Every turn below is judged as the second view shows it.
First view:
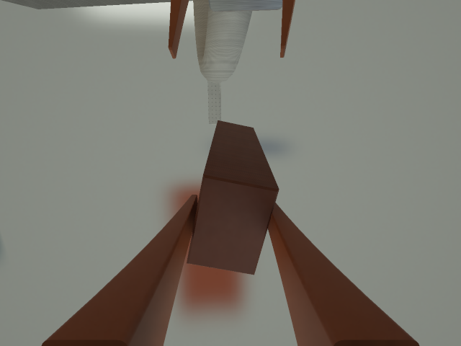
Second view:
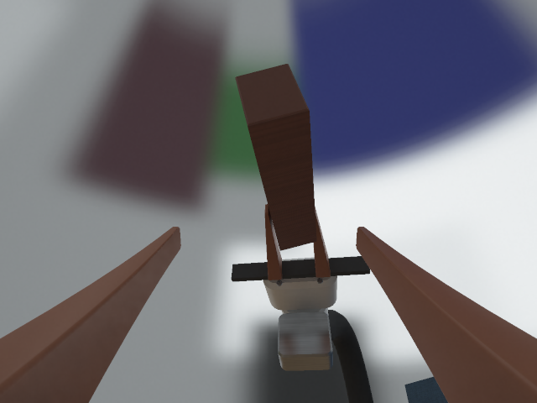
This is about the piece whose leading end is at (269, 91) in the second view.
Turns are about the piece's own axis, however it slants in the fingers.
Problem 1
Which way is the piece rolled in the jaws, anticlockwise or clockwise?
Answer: Anticlockwise
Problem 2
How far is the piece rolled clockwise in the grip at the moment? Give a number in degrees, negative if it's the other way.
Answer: -12
